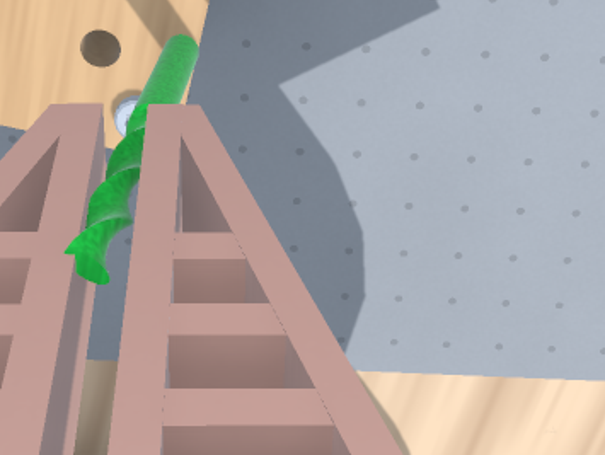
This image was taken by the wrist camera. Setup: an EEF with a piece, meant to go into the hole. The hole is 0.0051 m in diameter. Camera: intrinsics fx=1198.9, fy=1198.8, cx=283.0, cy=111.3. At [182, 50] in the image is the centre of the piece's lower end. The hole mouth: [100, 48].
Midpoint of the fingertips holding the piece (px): [127, 150]
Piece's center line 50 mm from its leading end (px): [106, 222]
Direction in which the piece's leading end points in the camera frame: [0.05, -0.34, 0.94]
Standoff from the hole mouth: 0.4 mm
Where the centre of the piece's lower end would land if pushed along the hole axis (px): [182, 49]
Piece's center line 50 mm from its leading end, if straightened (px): [135, 278]
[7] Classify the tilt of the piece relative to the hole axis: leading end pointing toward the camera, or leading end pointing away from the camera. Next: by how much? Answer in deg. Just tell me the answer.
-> Away, 5 deg
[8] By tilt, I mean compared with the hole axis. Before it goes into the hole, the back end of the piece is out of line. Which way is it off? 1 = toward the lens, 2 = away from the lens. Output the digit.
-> 1
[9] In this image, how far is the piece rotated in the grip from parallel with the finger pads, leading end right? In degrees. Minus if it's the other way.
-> 5
